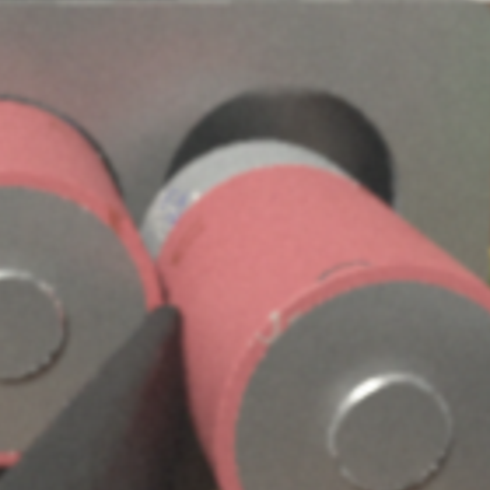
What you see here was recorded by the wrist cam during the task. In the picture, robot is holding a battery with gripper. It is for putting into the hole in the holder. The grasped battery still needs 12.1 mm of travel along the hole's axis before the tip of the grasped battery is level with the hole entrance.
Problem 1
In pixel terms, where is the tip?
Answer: (258, 262)
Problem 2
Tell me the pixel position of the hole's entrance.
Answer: (284, 207)
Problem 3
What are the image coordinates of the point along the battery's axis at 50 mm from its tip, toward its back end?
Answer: (357, 391)
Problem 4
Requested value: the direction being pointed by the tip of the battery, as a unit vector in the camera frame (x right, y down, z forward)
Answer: [-0.29, -0.27, 0.92]
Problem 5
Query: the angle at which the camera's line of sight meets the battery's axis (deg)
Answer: 19°
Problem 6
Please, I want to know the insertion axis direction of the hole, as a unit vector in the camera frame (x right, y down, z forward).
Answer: [-0.29, -0.27, 0.92]
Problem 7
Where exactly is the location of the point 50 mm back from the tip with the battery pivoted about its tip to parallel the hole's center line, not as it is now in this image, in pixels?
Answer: (357, 391)
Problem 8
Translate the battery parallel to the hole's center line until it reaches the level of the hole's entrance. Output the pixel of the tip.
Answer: (241, 240)
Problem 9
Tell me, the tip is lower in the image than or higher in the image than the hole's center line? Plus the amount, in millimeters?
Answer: lower, 4.3 mm
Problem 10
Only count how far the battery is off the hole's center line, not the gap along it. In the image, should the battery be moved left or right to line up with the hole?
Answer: Right
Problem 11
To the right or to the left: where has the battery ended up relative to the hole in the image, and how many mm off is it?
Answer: To the left, 6.3 mm
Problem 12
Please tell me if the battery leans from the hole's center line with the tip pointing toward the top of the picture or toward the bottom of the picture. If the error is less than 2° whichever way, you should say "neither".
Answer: neither
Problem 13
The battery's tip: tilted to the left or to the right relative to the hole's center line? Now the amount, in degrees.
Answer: 0°
